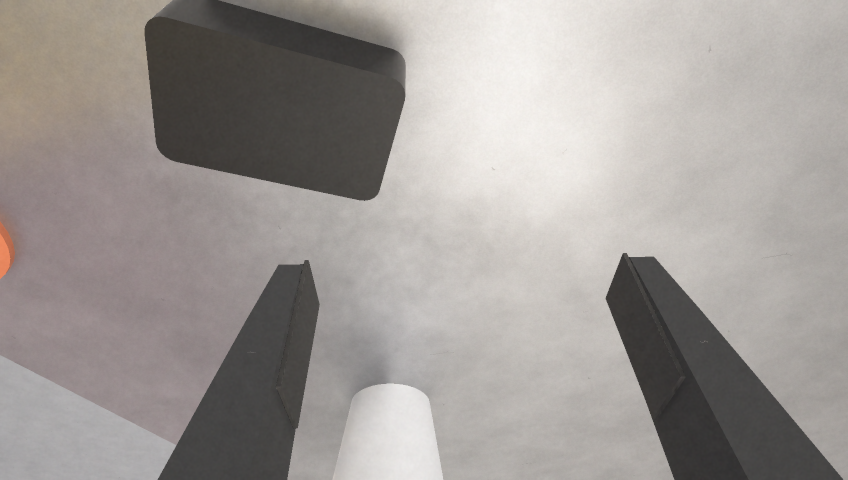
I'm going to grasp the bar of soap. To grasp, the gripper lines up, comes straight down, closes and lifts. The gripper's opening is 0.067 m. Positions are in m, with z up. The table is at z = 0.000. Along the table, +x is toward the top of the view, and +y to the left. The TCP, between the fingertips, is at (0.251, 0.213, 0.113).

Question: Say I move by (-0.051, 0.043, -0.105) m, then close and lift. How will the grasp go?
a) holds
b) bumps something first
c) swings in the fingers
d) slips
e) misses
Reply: d

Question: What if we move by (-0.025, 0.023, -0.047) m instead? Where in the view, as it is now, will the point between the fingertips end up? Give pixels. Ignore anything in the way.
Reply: (379, 227)

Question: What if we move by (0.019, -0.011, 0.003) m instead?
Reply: (529, 222)

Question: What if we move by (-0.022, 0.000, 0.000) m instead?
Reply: (459, 336)

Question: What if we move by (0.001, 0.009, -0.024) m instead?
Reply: (422, 211)
